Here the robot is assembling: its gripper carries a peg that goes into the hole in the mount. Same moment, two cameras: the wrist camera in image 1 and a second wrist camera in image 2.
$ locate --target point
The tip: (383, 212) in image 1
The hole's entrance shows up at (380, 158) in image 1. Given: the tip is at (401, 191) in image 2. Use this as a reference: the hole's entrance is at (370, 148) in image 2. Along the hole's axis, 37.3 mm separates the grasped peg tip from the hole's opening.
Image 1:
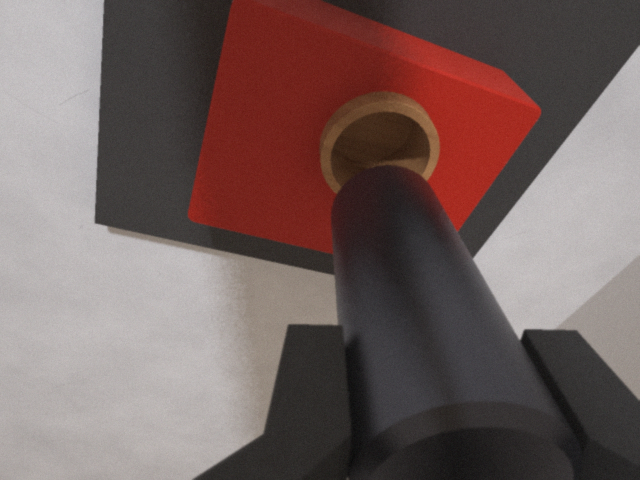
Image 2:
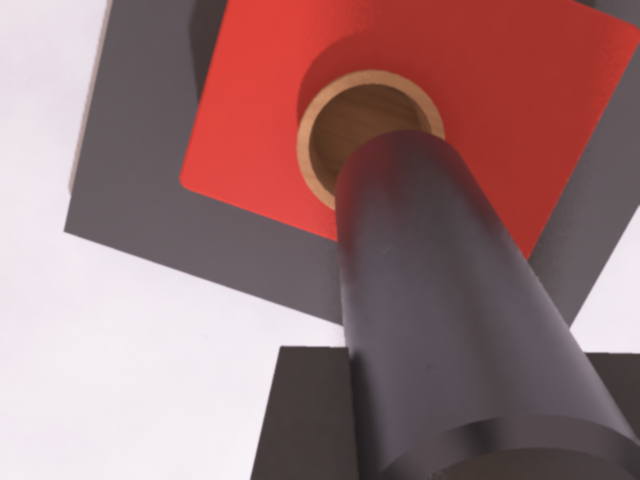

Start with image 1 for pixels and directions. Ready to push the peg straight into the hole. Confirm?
No. Swing the peg's back end 11° farther from the camera, pivoting on its tip. Move the peg 3.8 mm right and 5.5 mm farther from the camera. Then guide it straight in.
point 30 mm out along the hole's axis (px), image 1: (395, 208)
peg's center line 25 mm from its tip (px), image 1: (396, 257)
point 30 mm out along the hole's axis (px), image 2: (376, 168)
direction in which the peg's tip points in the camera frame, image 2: [-0.01, -0.50, 0.87]
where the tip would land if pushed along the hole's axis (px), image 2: (388, 161)
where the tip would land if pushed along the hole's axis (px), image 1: (366, 149)
